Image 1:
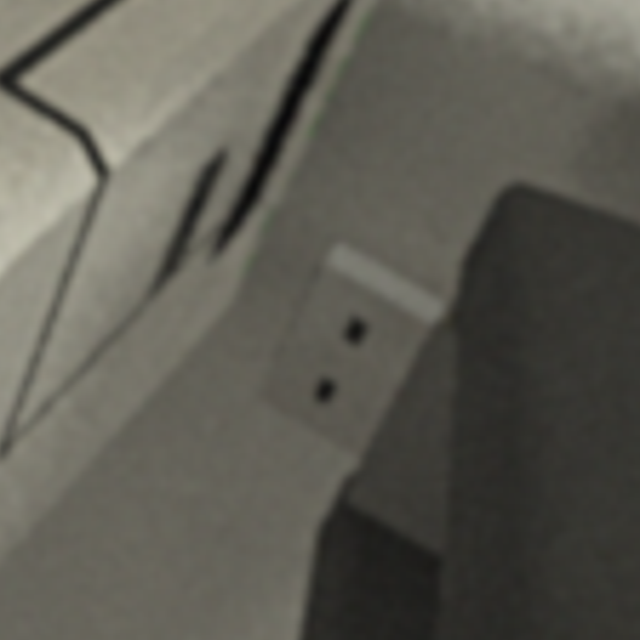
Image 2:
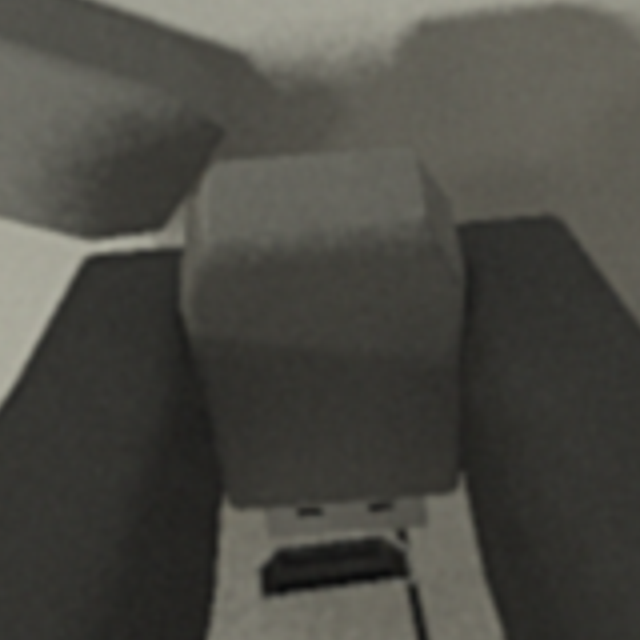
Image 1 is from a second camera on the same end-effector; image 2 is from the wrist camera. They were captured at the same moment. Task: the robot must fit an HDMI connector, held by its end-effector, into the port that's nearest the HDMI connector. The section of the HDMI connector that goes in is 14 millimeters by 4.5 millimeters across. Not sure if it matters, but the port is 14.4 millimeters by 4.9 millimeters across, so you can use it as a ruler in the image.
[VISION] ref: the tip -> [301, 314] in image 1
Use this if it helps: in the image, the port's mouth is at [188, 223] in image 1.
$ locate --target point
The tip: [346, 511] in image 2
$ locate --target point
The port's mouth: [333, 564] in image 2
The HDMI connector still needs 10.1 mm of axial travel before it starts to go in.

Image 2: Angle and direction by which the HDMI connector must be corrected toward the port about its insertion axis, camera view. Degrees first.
4.7° counterclockwise
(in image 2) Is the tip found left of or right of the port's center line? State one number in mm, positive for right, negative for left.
1.3
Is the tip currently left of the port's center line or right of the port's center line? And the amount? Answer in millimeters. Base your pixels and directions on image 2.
right, 1.3 mm
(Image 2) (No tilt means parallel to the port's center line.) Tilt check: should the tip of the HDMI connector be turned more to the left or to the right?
left
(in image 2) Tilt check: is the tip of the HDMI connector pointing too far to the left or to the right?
right
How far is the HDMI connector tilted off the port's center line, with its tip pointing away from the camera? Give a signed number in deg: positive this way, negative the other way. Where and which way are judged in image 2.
0.2
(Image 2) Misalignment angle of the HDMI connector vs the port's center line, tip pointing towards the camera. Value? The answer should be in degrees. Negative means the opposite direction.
-0.2
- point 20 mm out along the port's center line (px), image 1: [427, 375]
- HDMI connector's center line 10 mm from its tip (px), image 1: [422, 386]
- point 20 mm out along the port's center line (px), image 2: [330, 447]
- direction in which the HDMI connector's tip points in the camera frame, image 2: [0.08, 0.71, 0.70]
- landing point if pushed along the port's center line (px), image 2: [347, 567]
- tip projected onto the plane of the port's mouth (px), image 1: [179, 237]
